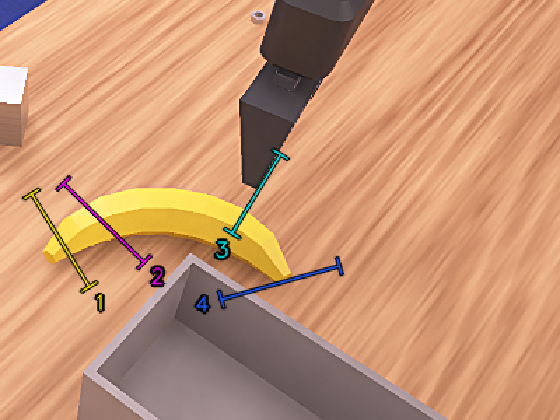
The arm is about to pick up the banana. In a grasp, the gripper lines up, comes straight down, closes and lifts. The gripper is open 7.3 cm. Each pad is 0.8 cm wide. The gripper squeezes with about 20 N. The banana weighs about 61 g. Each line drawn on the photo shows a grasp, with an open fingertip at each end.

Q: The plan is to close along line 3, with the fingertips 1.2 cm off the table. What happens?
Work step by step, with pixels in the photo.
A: Open fingertips: (232, 233) and (280, 154)
Way in: a finger hits the banana at (228, 221).
Answer: A finger hits the banana on the way in.
